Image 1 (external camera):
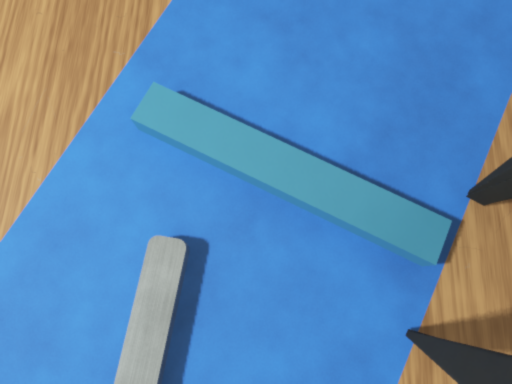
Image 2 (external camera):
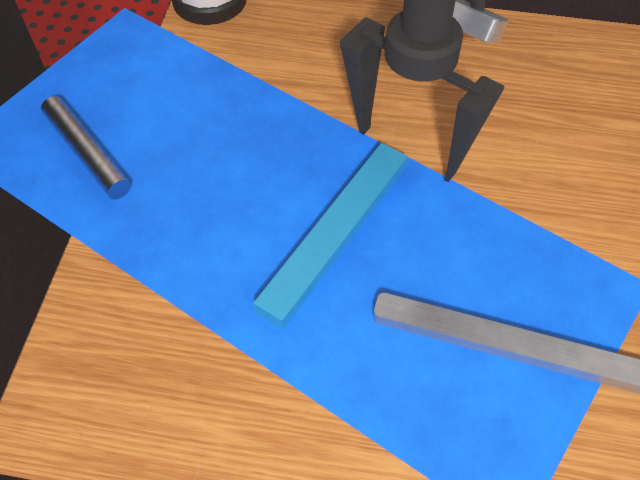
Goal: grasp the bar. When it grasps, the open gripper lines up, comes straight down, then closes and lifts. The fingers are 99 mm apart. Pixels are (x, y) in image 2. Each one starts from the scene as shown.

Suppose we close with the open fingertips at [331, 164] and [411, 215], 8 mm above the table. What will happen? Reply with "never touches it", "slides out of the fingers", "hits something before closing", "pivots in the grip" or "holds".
holds

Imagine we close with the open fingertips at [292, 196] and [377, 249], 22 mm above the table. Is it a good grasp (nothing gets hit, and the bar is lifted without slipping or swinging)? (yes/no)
no

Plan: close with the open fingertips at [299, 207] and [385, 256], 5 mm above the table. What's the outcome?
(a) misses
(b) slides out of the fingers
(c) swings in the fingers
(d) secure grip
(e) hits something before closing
d

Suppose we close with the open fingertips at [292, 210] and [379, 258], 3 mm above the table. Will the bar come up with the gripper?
Yes.

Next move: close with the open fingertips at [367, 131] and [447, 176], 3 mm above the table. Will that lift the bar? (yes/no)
no

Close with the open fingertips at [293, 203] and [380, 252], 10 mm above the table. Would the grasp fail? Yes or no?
No

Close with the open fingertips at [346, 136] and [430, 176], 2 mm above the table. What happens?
It's held firmly, and lifts cleanly.

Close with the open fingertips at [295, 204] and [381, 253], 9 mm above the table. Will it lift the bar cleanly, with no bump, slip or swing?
Yes.
